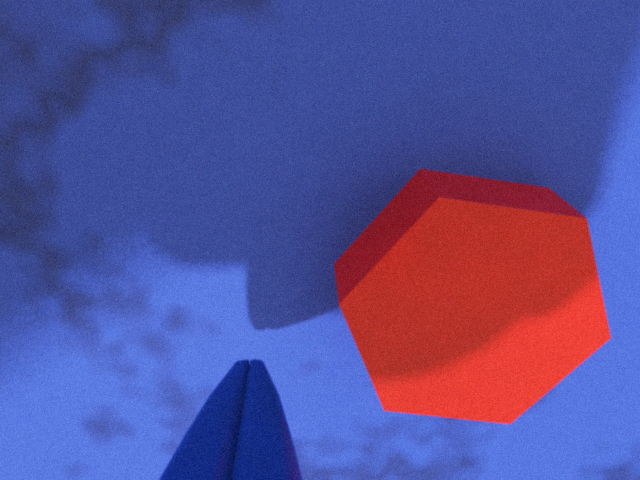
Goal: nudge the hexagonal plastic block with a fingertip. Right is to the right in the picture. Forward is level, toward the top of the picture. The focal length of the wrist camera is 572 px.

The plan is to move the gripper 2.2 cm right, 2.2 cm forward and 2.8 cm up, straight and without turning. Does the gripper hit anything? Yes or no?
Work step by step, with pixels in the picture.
Path of the gripper's tip: [250, 367] to [356, 357]
Height above the table: 1.4 cm to 4.1 cm
Nothing is in the way.
Answer: No

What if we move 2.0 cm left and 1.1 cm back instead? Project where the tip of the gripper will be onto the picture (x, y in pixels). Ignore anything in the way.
[168, 407]

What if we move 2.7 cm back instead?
[255, 454]
